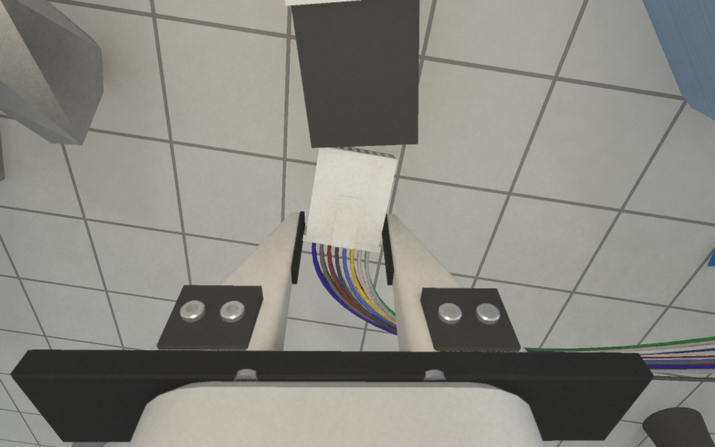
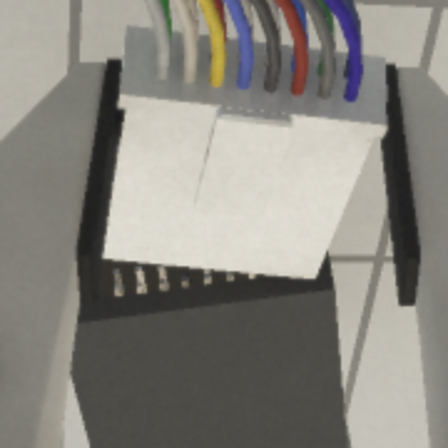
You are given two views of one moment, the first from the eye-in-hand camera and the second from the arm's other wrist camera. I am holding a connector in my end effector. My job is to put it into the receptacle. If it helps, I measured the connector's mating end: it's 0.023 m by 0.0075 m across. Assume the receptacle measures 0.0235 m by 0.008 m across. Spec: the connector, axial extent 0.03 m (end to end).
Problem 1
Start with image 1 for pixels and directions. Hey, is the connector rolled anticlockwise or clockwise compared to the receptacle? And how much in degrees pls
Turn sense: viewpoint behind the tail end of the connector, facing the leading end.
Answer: 6° clockwise
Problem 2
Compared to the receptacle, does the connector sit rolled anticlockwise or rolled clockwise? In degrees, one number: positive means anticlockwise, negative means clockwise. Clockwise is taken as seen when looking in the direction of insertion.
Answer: -6
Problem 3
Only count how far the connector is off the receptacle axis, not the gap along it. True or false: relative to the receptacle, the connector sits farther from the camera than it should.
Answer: False
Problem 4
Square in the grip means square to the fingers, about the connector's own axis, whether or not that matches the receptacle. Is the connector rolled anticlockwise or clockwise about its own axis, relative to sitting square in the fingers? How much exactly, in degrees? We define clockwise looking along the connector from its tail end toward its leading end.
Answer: 1° clockwise
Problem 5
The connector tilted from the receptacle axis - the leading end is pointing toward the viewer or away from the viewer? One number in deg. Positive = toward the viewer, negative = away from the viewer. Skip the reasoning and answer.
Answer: -15
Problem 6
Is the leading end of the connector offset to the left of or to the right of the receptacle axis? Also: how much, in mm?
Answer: 2.4 mm left
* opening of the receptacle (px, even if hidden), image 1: x=365, y=136
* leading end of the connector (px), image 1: x=358, y=150
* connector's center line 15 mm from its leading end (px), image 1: x=349, y=198
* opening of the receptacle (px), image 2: x=193, y=259
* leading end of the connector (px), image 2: x=210, y=240
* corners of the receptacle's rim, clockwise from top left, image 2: x=88, y=248, x=294, y=221, x=302, y=271, x=87, y=300
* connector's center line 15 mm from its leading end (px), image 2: x=231, y=164
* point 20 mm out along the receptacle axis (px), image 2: x=170, y=122
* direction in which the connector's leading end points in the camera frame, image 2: [-0.19, 0.59, 0.79]
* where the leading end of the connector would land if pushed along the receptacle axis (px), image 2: x=214, y=264
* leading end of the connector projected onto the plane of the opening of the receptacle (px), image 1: x=357, y=138
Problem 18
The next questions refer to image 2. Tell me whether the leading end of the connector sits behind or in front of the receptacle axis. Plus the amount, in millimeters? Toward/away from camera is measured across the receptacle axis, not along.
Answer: 1.3 mm in front
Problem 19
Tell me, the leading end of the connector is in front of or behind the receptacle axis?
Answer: in front
